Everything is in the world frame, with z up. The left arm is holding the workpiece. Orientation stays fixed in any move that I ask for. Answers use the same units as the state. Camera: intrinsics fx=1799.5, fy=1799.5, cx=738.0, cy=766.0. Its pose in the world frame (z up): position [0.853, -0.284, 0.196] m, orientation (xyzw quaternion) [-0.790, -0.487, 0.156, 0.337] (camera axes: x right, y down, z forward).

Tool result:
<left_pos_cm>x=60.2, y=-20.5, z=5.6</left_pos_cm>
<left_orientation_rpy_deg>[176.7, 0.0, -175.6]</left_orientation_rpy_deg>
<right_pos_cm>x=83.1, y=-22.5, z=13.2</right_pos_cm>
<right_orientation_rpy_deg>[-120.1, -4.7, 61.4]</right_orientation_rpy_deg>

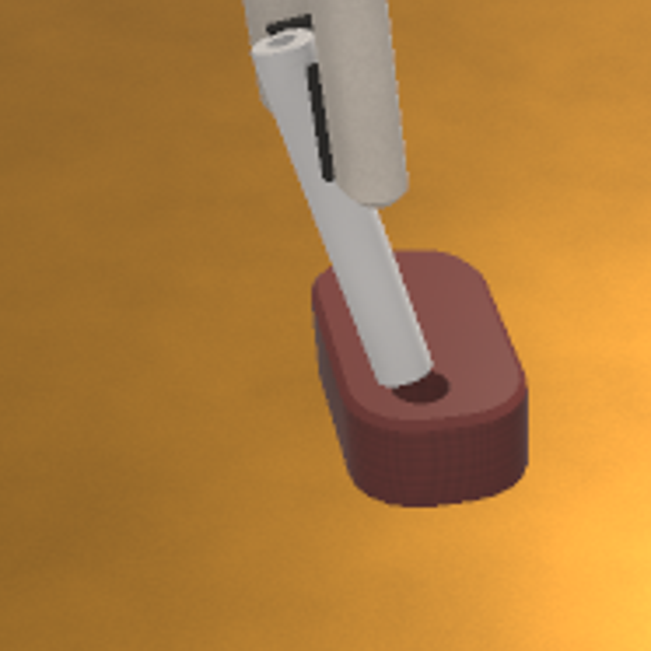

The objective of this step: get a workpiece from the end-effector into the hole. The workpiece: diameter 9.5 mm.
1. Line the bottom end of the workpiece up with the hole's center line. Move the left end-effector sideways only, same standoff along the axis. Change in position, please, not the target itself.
x=0.0, y=0.3, z=0.0
